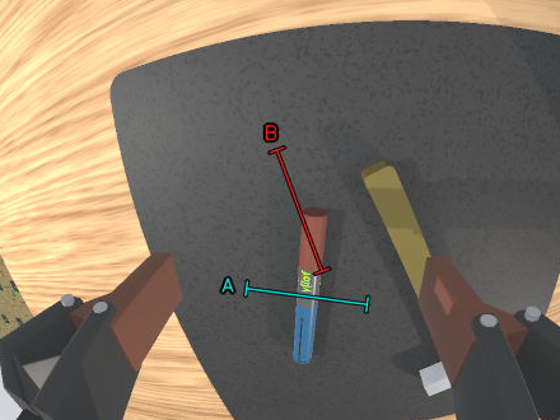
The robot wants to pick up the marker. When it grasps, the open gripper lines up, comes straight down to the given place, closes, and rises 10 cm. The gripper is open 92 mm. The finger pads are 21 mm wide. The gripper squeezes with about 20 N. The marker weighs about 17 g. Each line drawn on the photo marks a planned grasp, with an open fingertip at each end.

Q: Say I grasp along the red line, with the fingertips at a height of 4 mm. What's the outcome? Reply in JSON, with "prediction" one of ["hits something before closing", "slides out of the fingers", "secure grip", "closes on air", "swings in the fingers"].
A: {"prediction": "hits something before closing"}
